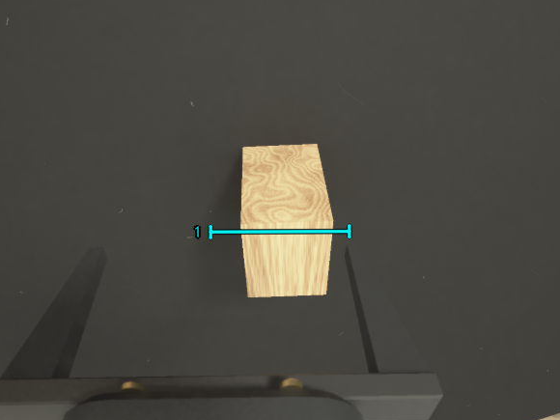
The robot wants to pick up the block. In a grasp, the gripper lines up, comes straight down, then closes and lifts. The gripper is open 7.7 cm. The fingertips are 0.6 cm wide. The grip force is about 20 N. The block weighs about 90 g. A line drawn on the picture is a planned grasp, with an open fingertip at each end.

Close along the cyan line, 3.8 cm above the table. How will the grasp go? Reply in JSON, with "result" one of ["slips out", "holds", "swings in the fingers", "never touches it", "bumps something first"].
{"result": "holds"}
